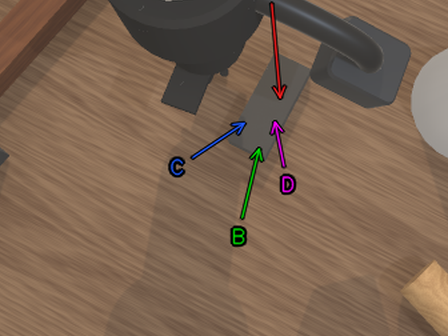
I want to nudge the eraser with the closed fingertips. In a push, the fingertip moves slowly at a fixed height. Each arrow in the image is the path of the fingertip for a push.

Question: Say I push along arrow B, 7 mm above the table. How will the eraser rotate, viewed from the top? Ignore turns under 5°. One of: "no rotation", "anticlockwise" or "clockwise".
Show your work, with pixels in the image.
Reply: The push goes from (242, 218) to (259, 149).
In the image, it goes mostly up.
The center of mass is at (270, 106).
The push's line passes through the center of mass.
Pushing up, through the center of mass, slides it with almost no turn.
Answer: no rotation
